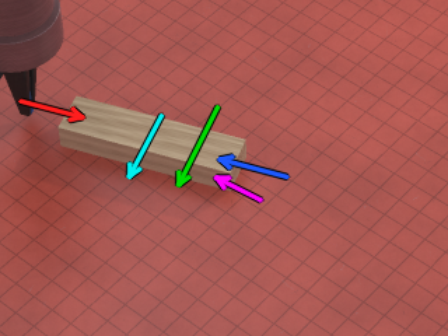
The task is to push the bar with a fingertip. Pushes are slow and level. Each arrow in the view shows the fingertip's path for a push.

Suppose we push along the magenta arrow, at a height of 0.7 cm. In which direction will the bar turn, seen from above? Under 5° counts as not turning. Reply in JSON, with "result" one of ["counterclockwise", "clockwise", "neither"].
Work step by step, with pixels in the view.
The push goes from (260, 200) to (216, 177).
In the view, it goes mostly left.
The center of mass is at (152, 142).
The push's line passes through the center of mass.
Pushing left, through the center of mass, slides it with almost no turn.
Answer: {"result": "neither"}
